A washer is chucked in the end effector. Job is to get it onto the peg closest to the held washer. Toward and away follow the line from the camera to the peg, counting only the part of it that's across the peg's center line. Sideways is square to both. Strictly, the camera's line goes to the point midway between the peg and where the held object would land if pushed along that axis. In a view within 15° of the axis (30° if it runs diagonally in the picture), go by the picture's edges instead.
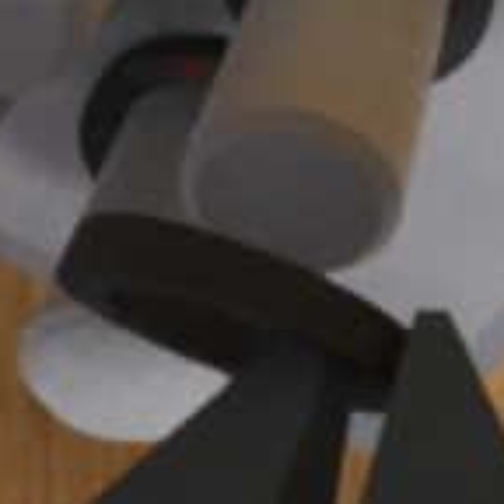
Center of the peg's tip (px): [288, 206]
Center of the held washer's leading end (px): [254, 292]
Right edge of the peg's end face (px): [378, 232]
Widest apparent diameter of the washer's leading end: 368 px
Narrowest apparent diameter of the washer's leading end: 79 px
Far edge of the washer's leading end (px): [253, 330]
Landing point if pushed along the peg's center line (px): [286, 193]
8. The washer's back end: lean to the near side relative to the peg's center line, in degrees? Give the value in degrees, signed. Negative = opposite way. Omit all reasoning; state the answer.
-31
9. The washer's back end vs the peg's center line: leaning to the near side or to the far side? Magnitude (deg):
31° to the far side
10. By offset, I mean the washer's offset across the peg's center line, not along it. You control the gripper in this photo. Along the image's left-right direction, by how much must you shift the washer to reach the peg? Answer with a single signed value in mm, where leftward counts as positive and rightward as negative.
-0.7 mm
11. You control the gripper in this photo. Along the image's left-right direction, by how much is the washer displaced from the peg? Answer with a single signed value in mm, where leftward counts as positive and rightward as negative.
+0.7 mm
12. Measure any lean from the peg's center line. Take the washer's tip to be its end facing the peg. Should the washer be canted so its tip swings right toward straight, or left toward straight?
Left
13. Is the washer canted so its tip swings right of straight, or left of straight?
Right
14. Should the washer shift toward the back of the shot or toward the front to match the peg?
Toward the back
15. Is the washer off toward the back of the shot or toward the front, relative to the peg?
Toward the front
